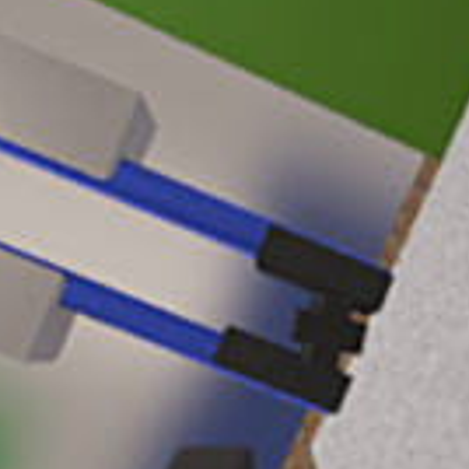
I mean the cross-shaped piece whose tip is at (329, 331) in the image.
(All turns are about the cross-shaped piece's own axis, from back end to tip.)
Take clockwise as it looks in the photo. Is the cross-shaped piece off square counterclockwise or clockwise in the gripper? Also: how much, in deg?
counterclockwise, 9°
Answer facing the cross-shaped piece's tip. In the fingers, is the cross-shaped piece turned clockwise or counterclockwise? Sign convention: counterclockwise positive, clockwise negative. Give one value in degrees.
9
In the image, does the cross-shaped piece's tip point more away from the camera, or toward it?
toward
